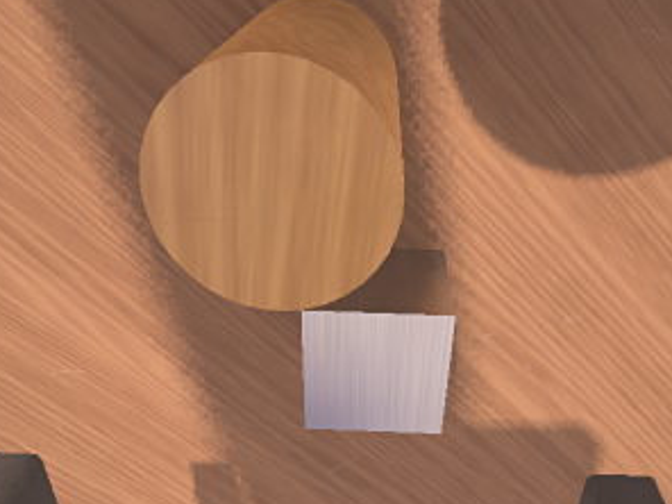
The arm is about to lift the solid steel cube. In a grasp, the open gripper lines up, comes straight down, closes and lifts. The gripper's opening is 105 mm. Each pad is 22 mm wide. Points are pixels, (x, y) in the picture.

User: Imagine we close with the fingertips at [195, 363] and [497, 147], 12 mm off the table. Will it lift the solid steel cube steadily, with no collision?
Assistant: No.
